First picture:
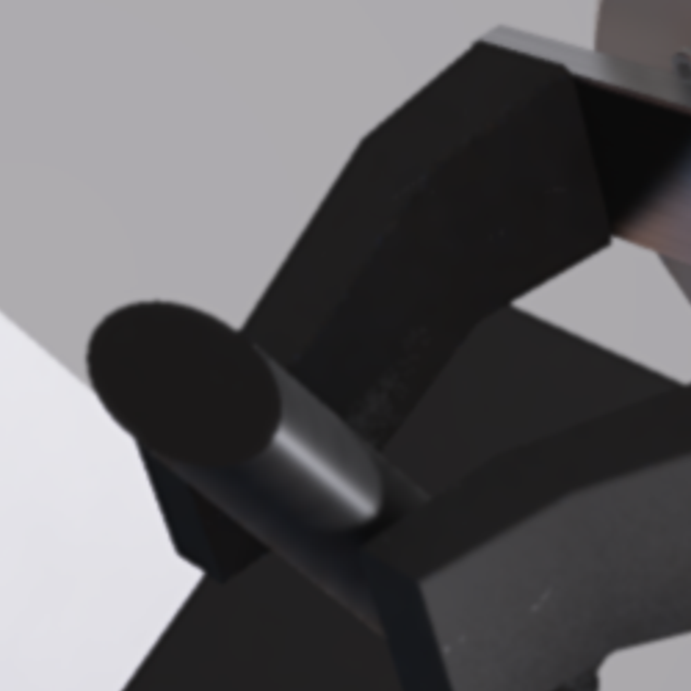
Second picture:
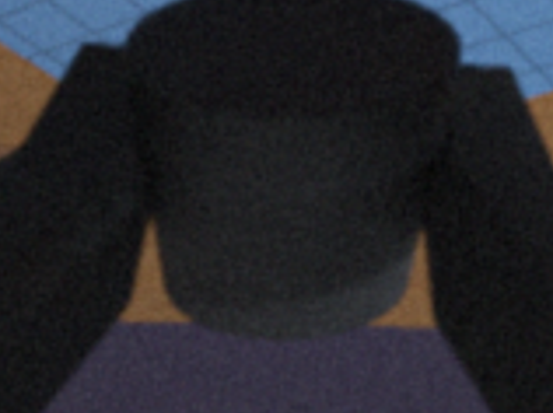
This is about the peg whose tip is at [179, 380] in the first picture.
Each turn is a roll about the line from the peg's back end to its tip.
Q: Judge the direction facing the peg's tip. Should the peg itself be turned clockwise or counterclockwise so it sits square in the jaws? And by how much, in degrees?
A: Counterclockwise, 3°
